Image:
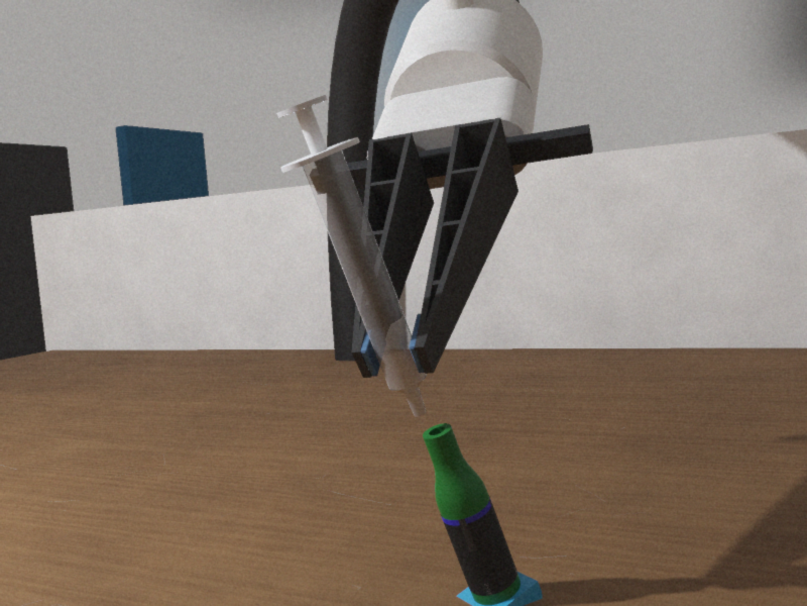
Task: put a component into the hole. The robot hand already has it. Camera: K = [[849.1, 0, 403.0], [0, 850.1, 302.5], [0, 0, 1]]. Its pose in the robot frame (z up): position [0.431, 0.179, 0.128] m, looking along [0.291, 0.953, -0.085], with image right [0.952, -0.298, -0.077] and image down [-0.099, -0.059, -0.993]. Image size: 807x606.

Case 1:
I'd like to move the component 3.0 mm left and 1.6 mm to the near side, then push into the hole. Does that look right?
No. That move goes the wrong way. Move the component 3.0 mm right and 1.6 mm to the near side. Then push it straight in.

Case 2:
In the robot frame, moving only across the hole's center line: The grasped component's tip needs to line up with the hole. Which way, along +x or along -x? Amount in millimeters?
2.5 mm +x

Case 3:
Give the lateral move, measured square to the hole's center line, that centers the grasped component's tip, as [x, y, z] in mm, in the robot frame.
[2.5, -2.3, 0.6]
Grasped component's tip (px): (420, 413)
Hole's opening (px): (436, 431)
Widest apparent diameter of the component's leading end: 13 px
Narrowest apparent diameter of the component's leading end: 5 px
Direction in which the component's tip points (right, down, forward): [0.34, 0.91, 0.24]

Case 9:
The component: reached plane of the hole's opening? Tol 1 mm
No
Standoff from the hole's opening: 7.1 mm
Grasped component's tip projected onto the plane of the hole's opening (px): (427, 432)
